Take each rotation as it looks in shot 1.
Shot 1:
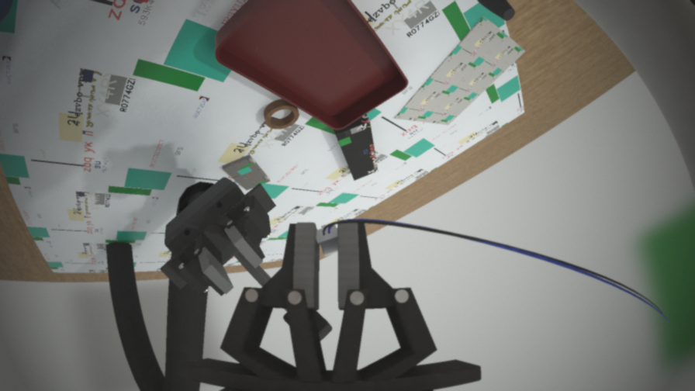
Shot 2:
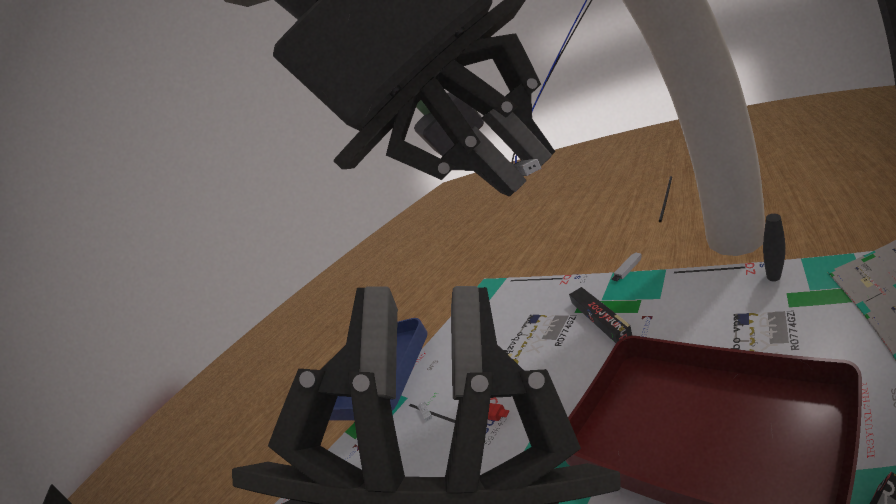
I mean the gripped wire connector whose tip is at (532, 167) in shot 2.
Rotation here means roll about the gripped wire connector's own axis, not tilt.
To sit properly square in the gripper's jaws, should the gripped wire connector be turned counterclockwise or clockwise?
Clockwise
